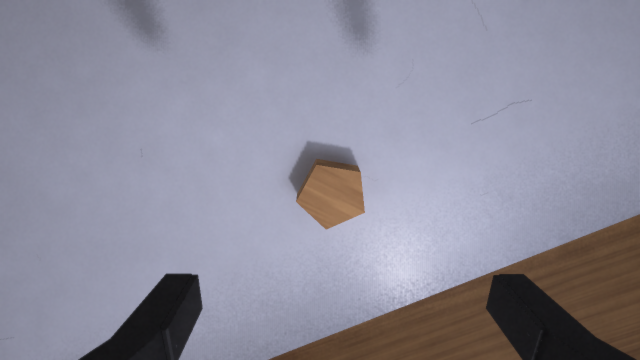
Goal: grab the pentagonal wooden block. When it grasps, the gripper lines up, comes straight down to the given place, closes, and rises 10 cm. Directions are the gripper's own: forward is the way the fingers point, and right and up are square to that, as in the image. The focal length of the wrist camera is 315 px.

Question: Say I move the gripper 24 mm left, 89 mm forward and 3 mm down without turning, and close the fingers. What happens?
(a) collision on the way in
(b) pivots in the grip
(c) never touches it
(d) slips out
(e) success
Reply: e

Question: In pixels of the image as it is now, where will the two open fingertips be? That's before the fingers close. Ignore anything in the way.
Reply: [212, 192] and [366, 193]

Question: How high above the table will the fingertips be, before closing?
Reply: 5 mm

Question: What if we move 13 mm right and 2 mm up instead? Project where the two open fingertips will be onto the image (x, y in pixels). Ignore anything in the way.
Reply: [244, 285] and [533, 285]

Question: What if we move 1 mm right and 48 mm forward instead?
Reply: [238, 220] and [435, 221]

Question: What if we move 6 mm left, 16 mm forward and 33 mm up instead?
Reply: [186, 172] and [462, 173]

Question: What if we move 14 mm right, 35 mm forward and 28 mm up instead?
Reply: [261, 168] and [491, 170]

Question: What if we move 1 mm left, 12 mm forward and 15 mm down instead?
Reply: [212, 304] and [460, 304]

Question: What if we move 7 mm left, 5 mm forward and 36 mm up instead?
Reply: [167, 172] and [479, 174]

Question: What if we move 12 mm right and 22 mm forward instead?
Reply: [253, 251] and [489, 252]

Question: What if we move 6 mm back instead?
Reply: [193, 305] and [499, 305]
